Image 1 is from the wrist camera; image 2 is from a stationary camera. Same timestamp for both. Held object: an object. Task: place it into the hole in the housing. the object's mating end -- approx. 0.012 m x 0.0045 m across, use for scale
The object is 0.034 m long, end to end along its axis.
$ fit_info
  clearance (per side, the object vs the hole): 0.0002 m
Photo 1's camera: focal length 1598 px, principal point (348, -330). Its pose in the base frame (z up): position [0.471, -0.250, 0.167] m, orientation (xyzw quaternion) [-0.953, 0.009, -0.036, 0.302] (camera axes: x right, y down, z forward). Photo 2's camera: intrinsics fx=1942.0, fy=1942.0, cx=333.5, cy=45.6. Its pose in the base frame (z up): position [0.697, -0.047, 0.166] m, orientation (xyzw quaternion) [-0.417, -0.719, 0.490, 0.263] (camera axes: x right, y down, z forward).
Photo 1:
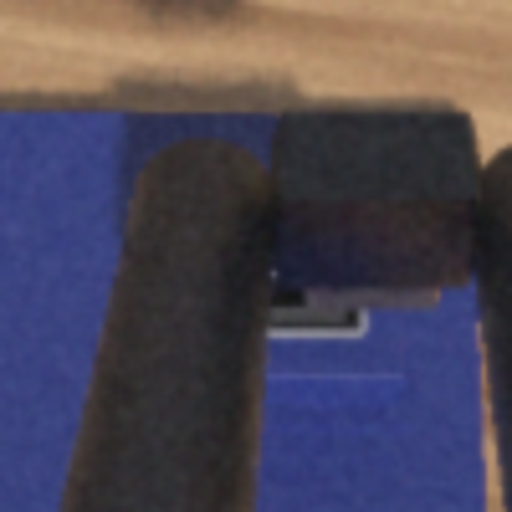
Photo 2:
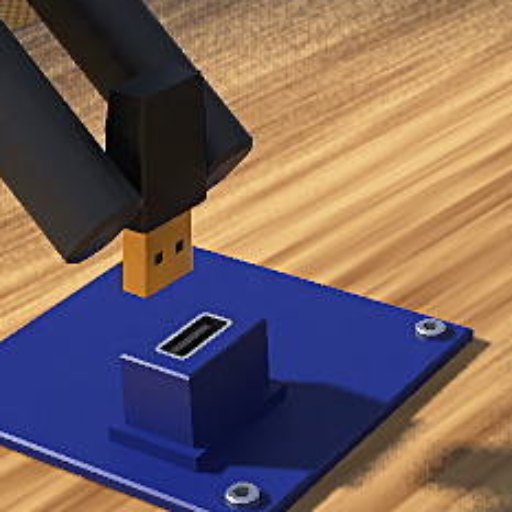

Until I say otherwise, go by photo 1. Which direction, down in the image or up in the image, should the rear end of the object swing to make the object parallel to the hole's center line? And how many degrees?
1° down
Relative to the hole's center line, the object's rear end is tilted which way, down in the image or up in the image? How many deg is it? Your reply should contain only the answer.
1° up
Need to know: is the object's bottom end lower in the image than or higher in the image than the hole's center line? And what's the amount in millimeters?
1 mm lower
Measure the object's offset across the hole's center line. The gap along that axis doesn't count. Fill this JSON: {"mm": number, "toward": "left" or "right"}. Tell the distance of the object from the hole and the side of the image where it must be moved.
{"mm": 6, "toward": "left"}
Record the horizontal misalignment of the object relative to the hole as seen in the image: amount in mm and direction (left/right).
6 mm right
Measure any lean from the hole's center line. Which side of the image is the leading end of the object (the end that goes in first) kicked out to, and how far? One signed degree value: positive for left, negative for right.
-4°
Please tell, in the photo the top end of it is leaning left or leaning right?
left
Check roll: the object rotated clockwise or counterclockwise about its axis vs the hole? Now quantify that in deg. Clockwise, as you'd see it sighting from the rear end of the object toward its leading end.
0°
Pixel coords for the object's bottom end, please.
(371, 284)
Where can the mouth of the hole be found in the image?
(296, 302)
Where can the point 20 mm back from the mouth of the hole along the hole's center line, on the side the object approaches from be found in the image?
(304, 245)
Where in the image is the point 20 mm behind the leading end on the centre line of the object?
(374, 213)
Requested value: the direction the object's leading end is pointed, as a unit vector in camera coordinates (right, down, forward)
[0.00, 0.59, 0.80]
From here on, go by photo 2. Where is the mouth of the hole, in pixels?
(194, 335)
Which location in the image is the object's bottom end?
(158, 281)
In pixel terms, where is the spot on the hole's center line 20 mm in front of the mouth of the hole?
(186, 225)
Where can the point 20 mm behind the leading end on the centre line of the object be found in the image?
(156, 164)
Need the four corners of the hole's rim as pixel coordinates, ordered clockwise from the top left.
(158, 349), (204, 314), (229, 322), (183, 357)
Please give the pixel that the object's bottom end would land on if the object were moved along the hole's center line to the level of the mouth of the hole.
(163, 351)
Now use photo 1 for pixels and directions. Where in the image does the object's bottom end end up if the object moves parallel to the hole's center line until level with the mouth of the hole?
(361, 318)
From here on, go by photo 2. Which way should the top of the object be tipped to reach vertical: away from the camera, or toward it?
toward
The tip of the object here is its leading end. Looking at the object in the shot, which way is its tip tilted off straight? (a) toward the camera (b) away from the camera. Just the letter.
a
